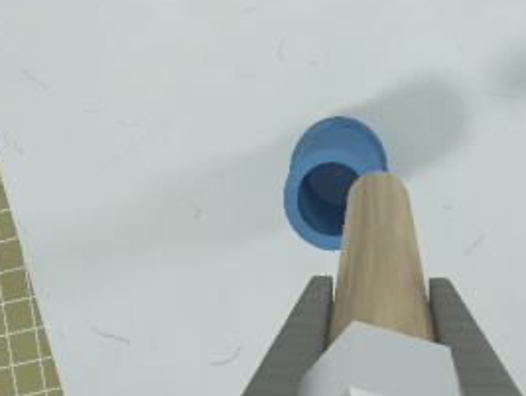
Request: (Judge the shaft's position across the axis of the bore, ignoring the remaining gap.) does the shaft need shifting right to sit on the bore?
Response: no

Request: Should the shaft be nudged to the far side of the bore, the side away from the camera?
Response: Yes
